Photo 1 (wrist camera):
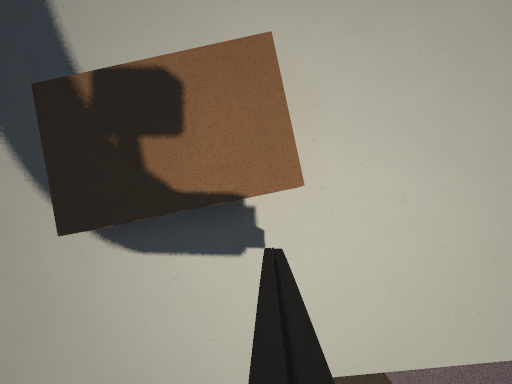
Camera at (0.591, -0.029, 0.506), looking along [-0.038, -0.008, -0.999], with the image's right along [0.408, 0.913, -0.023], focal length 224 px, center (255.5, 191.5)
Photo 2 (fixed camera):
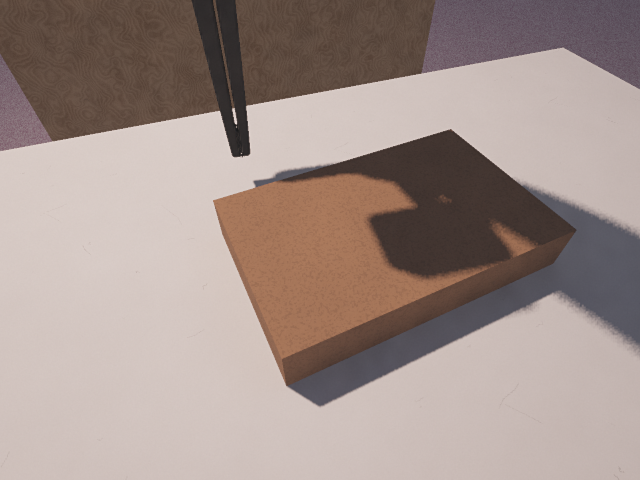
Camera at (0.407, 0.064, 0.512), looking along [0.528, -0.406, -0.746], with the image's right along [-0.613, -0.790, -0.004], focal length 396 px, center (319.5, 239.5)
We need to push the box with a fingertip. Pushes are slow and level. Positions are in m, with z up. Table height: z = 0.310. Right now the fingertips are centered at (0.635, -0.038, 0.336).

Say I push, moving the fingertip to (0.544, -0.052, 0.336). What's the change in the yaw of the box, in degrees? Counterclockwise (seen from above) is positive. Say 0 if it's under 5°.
9

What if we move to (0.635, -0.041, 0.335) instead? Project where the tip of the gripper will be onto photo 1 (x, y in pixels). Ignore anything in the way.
(269, 258)

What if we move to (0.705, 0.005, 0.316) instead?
(354, 308)

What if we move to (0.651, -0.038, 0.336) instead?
(282, 277)

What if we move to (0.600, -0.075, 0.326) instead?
(212, 232)

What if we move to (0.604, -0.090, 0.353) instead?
(186, 253)
